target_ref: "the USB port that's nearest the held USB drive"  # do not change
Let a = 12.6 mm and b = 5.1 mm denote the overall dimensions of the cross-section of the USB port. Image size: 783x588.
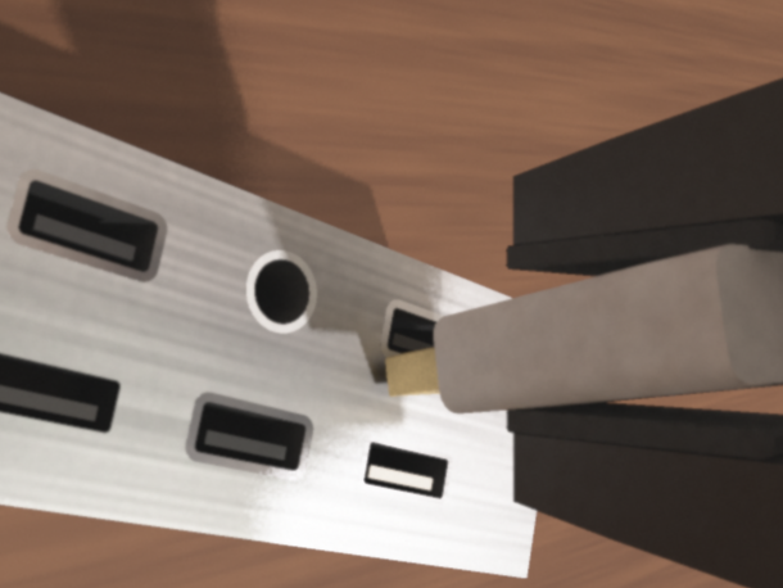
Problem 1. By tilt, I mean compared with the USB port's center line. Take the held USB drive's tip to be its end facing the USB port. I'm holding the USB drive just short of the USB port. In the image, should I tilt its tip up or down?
Up

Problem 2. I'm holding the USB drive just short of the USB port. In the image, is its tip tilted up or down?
Down

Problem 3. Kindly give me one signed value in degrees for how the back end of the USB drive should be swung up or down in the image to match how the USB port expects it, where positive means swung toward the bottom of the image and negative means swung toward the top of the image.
+7°

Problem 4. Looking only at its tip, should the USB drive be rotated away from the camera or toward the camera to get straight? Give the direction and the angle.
Toward the camera, 2°

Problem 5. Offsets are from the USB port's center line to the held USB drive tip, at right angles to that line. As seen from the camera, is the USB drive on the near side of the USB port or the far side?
near

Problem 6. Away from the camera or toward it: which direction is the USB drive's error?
Toward the camera.

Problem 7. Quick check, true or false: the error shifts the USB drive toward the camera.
True

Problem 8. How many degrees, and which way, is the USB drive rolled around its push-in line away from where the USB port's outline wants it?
15° counterclockwise.

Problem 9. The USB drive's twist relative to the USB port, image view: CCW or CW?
CCW

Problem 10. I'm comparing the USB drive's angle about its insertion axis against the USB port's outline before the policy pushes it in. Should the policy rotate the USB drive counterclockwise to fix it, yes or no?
No.

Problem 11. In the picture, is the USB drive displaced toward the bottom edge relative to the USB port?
Yes

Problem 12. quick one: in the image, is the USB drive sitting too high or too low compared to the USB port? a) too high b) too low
b

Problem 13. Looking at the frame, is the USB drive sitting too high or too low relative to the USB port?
Too low
